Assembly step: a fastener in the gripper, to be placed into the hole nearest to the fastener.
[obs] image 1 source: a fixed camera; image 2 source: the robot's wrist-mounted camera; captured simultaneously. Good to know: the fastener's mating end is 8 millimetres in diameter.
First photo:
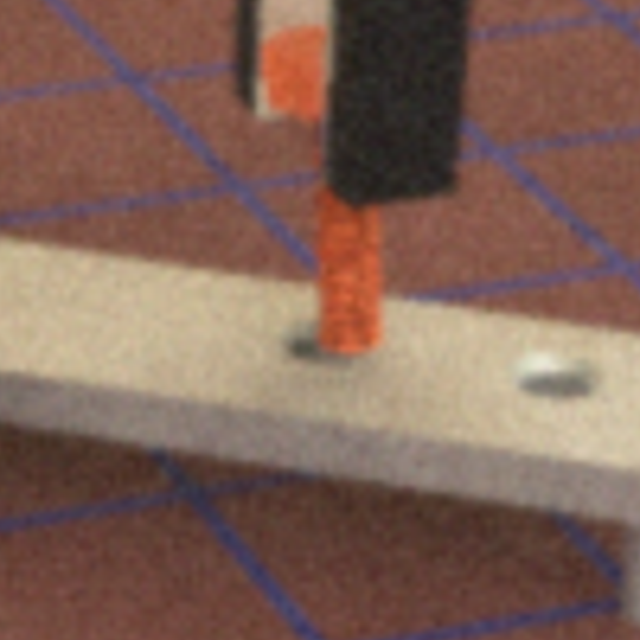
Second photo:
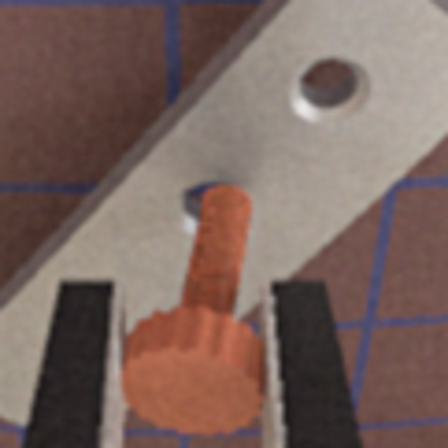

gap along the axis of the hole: 0.7 mm
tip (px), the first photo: (350,342)
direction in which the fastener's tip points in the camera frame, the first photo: [0.04, 0.99, 0.16]
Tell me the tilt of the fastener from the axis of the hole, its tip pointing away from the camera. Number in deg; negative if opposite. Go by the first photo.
-8
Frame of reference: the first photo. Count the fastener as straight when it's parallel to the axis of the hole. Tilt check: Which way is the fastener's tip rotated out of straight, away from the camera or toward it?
The tip is rotated 8° toward the camera.
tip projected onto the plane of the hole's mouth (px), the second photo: (228,198)
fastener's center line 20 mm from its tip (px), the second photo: (209,294)
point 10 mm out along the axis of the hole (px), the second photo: (211,253)
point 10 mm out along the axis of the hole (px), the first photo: (327,266)
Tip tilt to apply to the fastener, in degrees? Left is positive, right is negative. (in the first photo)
+4°
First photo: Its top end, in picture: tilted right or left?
left
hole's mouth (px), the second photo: (210,210)
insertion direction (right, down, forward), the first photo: [-0.03, 0.95, 0.30]
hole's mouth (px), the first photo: (323,340)
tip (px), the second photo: (228,201)
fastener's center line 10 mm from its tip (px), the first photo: (348,263)
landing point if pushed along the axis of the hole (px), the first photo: (350,347)
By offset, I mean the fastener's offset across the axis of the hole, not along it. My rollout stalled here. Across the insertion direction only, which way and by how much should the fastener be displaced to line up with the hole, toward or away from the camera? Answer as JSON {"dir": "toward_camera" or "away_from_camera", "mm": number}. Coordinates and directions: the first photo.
{"dir": "away_from_camera", "mm": 1.6}
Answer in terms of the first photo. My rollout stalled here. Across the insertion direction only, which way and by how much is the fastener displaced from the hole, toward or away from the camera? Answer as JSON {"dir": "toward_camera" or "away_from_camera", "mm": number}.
{"dir": "toward_camera", "mm": 1.6}
